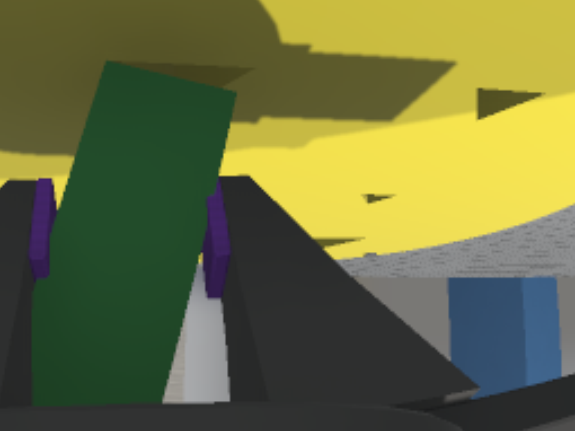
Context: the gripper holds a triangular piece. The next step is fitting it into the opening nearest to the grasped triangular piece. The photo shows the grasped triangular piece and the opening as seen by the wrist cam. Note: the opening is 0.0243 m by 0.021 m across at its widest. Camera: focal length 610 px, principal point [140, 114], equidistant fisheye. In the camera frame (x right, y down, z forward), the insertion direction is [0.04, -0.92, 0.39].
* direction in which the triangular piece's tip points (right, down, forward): [0.26, -0.89, 0.38]

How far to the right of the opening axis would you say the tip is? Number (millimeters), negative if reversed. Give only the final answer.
-2

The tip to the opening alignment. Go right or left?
right
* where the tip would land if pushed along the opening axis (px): [169, 79]
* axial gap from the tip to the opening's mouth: 2 mm
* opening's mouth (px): [178, 83]

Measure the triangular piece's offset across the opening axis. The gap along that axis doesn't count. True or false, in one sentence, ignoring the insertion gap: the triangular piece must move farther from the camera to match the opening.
True, it must move farther from the camera.

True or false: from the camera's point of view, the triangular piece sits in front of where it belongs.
True
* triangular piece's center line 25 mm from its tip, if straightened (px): [164, 240]
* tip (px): [169, 92]

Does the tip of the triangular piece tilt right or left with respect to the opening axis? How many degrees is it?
right, 12 degrees

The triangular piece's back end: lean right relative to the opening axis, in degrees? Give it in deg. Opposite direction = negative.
-12
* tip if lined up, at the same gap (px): [178, 96]
